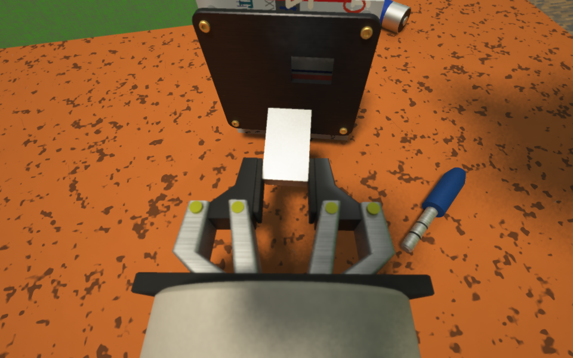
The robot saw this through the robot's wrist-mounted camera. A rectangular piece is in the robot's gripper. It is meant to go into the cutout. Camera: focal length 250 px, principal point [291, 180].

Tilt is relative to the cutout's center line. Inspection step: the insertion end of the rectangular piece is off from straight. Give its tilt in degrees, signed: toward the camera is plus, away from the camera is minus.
17°
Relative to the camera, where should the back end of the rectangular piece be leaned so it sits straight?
Toward the camera
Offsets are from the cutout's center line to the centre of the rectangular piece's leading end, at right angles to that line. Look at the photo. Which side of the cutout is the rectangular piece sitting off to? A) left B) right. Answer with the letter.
A
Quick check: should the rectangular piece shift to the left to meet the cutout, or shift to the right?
It should shift to the right.
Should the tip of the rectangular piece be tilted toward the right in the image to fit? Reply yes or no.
yes
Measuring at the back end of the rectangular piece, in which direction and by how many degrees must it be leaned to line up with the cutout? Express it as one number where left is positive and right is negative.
+4°
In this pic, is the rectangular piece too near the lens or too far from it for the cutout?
Too far
